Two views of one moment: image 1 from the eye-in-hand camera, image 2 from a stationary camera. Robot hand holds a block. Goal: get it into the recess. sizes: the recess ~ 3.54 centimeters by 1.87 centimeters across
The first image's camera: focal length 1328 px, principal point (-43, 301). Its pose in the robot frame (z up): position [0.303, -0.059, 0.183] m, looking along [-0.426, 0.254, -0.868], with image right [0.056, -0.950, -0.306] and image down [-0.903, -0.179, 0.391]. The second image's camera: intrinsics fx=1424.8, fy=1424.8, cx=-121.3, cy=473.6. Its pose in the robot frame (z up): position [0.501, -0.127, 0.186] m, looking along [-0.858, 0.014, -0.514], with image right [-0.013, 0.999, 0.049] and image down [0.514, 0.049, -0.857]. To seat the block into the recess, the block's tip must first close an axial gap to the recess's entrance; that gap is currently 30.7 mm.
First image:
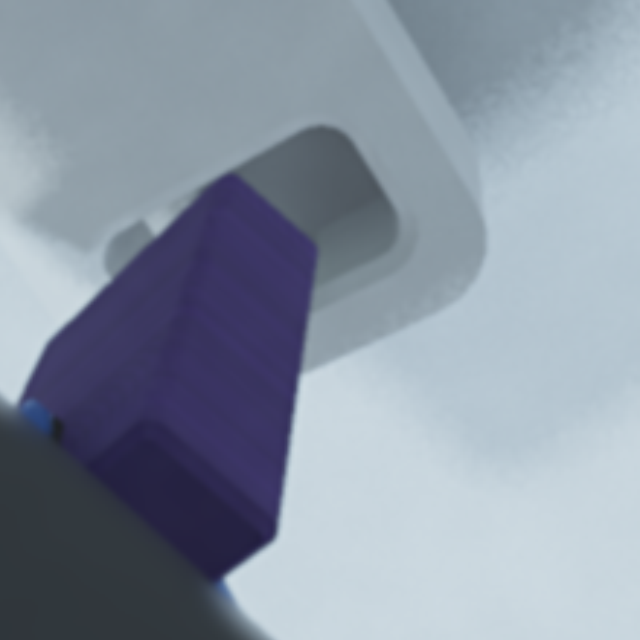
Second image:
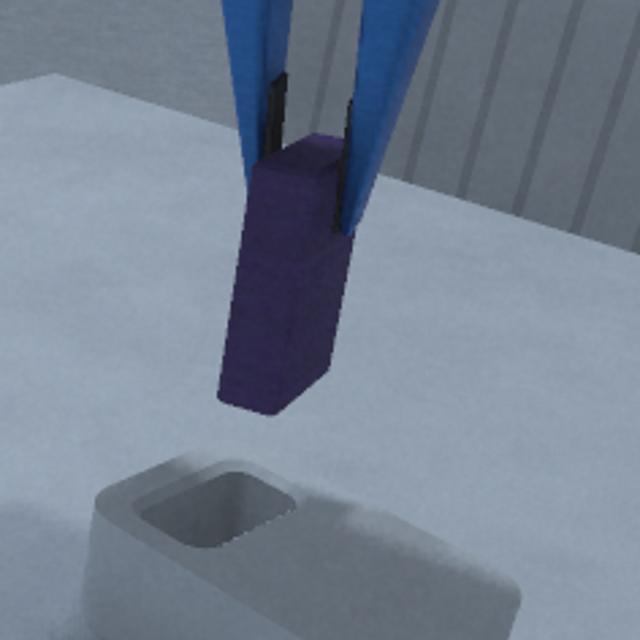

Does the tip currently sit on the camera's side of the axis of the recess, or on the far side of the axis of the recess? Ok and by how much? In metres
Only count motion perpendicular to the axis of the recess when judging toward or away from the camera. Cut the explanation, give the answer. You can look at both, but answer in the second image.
Camera's side, 0.0042 m
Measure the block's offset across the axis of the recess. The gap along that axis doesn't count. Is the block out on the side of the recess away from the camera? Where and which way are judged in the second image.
No
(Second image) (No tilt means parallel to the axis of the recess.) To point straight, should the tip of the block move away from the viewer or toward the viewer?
away
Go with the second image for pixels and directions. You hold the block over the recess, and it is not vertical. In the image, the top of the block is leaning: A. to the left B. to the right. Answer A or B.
A
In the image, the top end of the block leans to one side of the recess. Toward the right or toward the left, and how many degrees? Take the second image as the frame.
Toward the left, 2°
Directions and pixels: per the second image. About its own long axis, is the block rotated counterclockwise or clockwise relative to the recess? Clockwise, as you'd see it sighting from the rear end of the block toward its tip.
Counterclockwise
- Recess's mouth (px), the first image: (243, 249)
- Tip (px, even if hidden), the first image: (175, 299)
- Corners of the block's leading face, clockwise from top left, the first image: (52, 345), (230, 175), (311, 248), (126, 409)
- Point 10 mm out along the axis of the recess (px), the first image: (233, 280)
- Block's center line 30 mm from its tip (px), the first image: (122, 458)
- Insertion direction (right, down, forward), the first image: [0.31, -0.39, 0.87]
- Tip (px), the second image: (273, 387)
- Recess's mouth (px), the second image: (220, 501)
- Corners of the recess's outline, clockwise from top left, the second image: (132, 507), (238, 459), (306, 495), (200, 547)
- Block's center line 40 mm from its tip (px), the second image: (307, 191)
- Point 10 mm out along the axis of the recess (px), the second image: (229, 461)
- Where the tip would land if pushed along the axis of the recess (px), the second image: (245, 516)
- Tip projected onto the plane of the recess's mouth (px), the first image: (216, 201)
